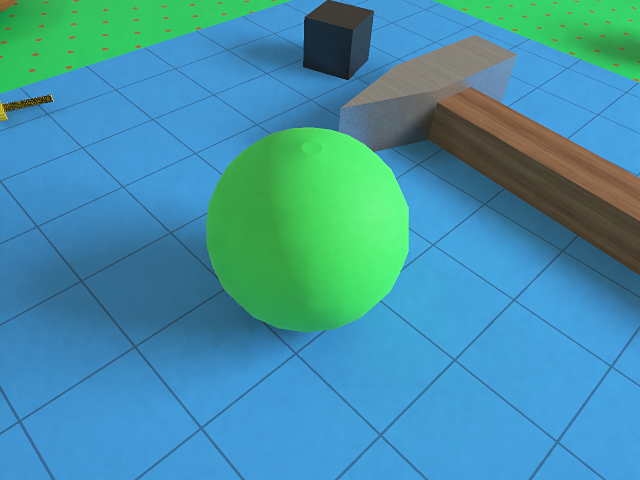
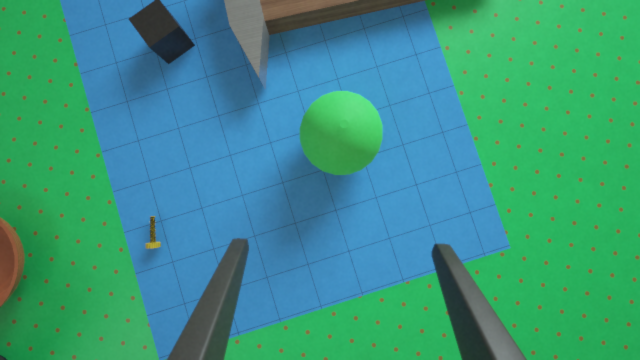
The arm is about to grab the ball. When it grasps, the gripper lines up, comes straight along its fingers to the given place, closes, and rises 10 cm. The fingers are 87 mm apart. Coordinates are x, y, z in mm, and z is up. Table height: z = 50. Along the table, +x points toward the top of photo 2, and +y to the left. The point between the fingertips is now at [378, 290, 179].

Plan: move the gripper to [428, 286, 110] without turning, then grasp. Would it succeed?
No

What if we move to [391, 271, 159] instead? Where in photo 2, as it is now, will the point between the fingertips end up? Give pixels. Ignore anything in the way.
[373, 214]

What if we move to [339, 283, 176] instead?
[354, 327]

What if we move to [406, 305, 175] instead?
[307, 185]

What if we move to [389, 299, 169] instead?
[321, 220]
